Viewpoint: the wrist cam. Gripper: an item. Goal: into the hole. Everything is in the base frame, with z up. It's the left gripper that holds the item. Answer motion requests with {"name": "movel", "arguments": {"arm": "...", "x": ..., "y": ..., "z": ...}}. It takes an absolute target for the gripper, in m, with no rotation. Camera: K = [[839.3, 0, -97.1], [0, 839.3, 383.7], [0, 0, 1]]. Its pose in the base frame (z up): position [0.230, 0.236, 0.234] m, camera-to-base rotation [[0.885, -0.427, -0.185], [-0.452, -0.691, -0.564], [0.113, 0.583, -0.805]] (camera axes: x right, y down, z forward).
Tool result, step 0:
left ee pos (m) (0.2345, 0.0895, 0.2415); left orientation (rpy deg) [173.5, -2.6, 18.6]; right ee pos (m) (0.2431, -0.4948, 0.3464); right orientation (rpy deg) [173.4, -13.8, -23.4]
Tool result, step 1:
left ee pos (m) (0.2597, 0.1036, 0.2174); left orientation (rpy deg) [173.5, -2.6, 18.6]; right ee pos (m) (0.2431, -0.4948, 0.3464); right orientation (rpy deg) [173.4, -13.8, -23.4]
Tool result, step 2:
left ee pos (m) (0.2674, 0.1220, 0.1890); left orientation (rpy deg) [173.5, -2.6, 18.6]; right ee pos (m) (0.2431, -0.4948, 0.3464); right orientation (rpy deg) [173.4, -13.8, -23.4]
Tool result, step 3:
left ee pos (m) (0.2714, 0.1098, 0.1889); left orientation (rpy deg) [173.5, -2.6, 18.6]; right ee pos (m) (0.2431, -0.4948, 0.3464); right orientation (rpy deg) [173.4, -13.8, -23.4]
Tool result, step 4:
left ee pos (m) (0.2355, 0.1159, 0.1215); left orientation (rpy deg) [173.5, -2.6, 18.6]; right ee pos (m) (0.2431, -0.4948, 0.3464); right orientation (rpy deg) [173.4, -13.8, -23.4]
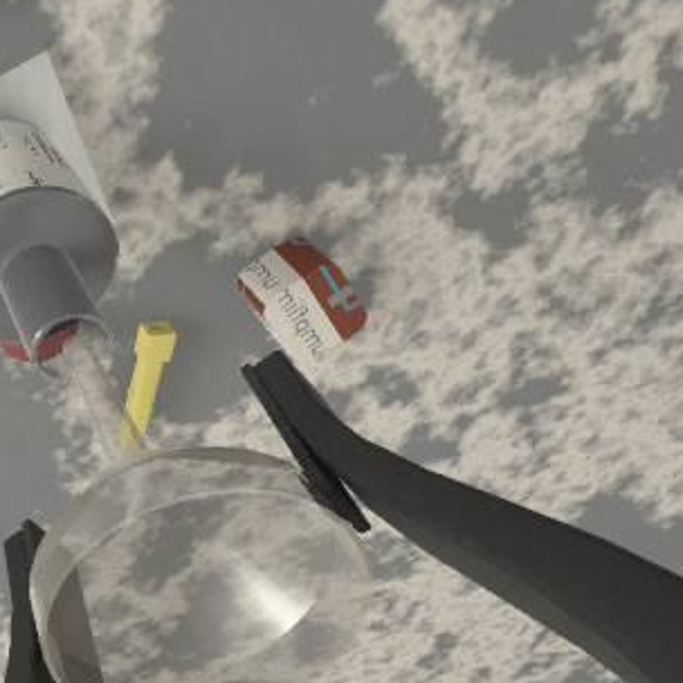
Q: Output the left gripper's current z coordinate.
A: 0.1215 m
